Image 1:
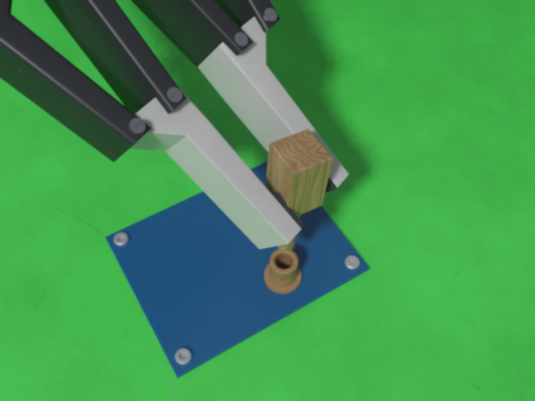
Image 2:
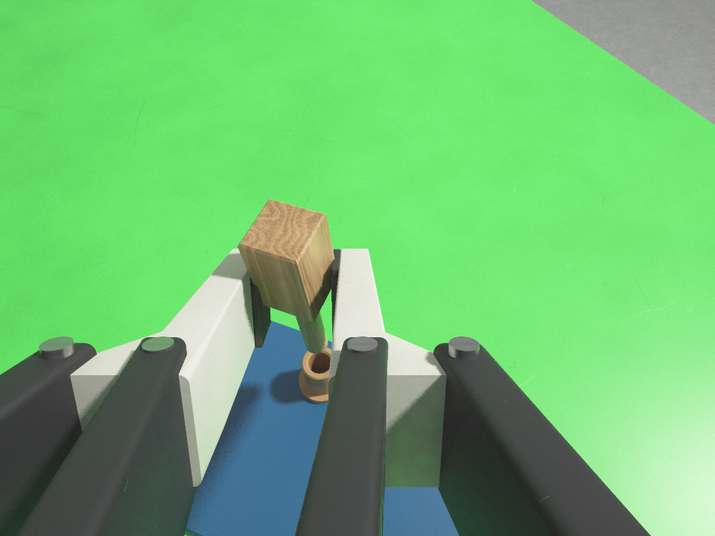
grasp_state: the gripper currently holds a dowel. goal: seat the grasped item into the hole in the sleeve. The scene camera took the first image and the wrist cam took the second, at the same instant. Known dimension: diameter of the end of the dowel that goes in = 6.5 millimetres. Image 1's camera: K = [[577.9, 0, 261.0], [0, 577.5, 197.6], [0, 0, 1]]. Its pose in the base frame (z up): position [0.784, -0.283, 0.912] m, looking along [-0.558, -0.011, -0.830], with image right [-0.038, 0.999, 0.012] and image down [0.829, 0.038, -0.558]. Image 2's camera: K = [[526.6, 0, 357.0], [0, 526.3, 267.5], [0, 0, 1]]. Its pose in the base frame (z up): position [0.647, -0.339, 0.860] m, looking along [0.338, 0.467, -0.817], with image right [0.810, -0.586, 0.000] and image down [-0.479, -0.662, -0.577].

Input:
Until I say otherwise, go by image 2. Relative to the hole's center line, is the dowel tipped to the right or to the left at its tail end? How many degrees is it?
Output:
4.2° left

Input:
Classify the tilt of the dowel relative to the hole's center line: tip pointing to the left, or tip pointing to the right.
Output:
right
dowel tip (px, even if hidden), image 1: [285, 245]
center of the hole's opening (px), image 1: [284, 260]
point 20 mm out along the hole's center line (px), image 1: [286, 234]
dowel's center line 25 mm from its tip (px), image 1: [292, 205]
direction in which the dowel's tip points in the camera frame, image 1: [-0.05, 0.61, 0.79]
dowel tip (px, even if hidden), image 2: [316, 344]
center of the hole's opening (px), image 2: [319, 362]
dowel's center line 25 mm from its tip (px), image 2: [303, 299]
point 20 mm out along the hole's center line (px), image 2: [315, 330]
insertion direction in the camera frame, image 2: [0.00, 0.58, 0.82]
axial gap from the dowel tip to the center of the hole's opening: 1.2 cm
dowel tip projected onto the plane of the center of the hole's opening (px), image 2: [319, 362]
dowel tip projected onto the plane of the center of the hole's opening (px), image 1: [284, 260]

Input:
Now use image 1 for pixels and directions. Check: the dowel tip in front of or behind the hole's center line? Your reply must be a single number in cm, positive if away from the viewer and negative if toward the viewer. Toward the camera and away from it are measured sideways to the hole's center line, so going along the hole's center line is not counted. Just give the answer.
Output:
0.0
